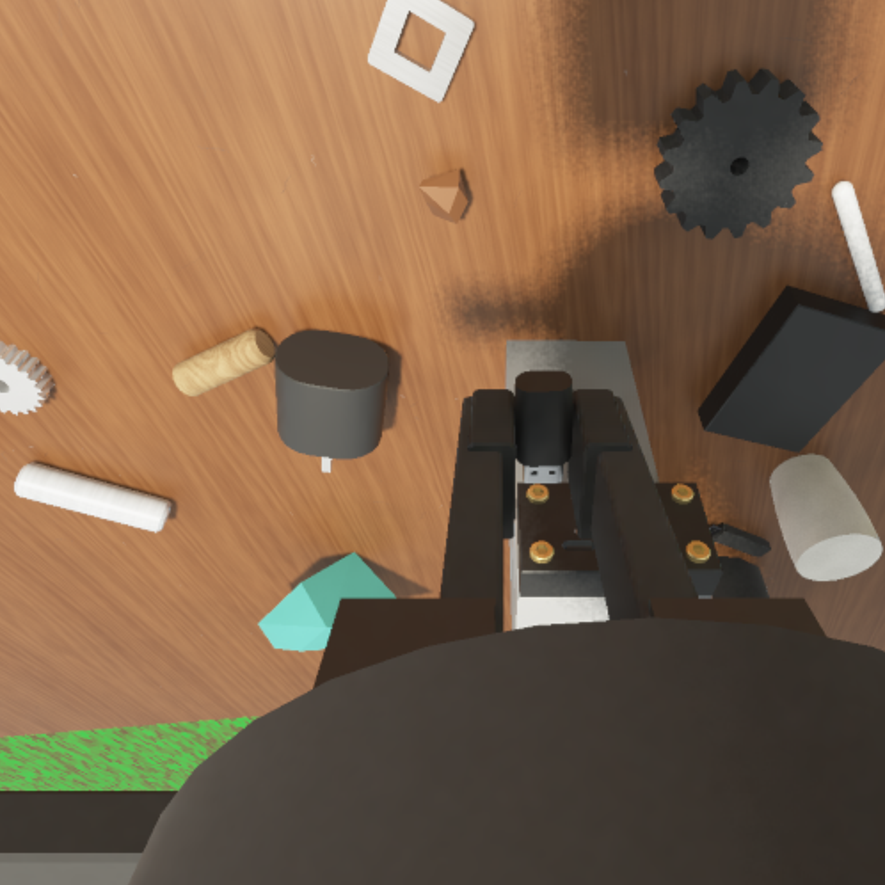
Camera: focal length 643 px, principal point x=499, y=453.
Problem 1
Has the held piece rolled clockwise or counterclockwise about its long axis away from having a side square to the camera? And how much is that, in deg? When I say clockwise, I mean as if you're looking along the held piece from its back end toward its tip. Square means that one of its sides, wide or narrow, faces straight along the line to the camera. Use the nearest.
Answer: counterclockwise, 3°
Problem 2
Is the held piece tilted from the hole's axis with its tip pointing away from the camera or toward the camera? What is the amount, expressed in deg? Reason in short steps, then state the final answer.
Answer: Tip at x=542, y=479
20 mm back along its center line: x=543, y=405
If it were straight, that would be at x=549, y=407
The difference has a component of 1.9 px away from the camera
At about 3.6 px/mm, that's 1.9 / 3.6 = 0.5 mm
Its back end leans asin(0.5 / 20) = 1° that way, so its tip points toward the camera
Final answer: toward, 1°
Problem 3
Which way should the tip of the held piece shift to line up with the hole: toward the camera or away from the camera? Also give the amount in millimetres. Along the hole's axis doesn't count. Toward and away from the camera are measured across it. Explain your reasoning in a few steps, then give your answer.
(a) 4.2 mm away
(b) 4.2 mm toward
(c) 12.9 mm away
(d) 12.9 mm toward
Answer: Tip at x=542, y=479, hole at x=579, y=545
Gap along the axis ≈ 37.8 mm
Pushed straight in, it lands at x=533, y=580
Its miss has a component of 41.9 px toward the camera
Scale that way ≈ 3.25 px/mm
Offset = 41.9 / 3.25 = 12.9 mm
Final answer: c
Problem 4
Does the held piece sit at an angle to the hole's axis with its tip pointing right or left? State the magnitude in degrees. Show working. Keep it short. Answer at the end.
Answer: Tip at x=542, y=479
20 mm back along its center line: x=543, y=405
If it were straight, that would be at x=549, y=407
The difference has a component of 6.4 px left
At about 5.4 px/mm, that's 6.4 / 5.4 = 1.2 mm
Its back end leans asin(1.2 / 20) = 3° that way, so its tip points right
Final answer: right, 3°
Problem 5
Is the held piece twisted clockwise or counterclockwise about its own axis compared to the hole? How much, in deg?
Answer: clockwise, 1°
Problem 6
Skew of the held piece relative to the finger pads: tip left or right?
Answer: right
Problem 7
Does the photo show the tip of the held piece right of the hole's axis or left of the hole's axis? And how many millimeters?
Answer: left, 10.4 mm
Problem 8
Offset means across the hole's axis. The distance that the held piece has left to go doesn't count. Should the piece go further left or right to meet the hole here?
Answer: right
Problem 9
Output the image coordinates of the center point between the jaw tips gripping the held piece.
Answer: x=541, y=434
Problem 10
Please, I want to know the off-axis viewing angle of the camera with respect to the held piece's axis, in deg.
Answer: 44°
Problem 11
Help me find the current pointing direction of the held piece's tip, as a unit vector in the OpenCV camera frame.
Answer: [0.04, 0.72, 0.69]
